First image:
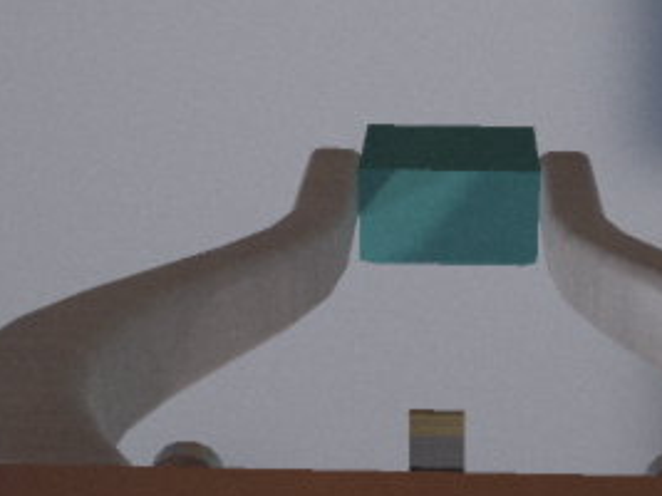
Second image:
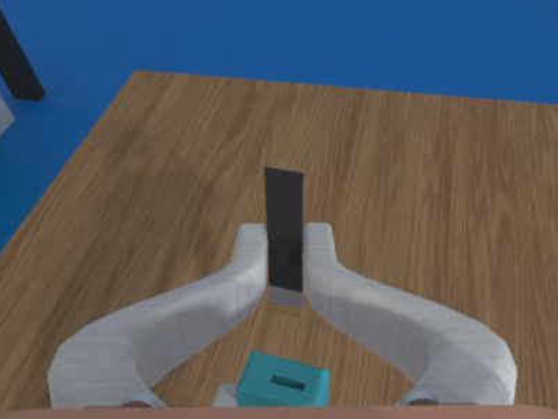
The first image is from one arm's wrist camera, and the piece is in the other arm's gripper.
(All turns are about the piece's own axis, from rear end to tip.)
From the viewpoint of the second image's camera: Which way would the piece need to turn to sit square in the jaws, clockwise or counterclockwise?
Counterclockwise

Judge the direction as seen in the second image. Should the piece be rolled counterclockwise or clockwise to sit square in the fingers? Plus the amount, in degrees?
Counterclockwise, 16 degrees
